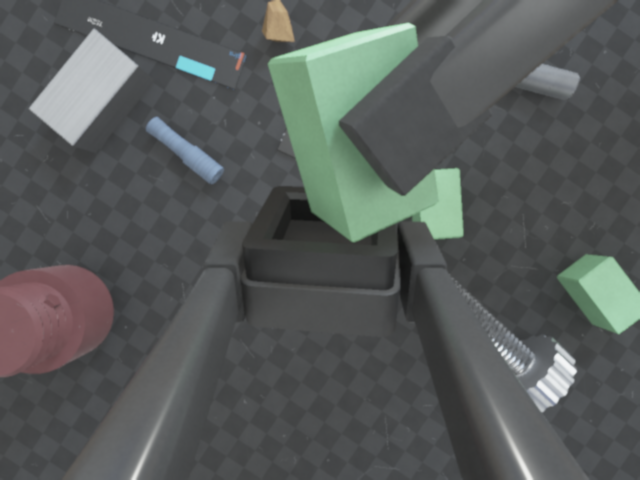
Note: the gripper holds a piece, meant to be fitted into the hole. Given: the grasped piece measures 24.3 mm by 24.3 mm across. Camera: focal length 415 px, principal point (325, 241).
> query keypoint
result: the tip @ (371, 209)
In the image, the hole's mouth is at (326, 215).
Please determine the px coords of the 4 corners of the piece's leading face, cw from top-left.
(316, 214), (385, 184), (434, 205), (354, 242)
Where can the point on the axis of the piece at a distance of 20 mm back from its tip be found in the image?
(355, 135)
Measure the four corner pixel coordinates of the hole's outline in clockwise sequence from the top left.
(289, 194), (373, 198), (371, 242), (270, 236)
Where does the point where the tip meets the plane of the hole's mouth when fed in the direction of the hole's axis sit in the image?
(371, 223)
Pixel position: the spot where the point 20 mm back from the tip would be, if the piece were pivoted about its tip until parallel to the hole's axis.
(376, 133)
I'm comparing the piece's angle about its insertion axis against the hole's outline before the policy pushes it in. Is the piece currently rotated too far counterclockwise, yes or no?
Yes.
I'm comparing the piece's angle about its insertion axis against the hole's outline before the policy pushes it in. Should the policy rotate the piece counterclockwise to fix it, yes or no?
No.
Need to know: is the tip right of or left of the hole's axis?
Right
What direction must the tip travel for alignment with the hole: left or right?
Left
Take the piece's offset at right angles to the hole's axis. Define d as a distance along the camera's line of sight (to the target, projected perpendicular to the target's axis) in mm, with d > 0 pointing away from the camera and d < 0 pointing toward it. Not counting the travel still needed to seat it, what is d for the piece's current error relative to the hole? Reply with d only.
-3.9
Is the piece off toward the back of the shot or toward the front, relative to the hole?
Toward the front
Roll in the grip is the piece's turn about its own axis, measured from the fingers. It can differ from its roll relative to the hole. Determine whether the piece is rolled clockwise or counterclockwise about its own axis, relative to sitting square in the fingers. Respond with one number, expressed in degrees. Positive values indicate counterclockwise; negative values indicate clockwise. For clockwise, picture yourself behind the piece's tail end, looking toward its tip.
6.5
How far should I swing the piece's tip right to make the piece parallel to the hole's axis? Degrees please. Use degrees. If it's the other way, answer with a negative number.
-14.2
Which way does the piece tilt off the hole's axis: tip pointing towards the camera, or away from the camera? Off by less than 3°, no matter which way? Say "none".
none
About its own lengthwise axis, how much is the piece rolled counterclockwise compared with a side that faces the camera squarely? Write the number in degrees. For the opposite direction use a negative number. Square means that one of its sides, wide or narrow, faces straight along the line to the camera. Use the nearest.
25.0
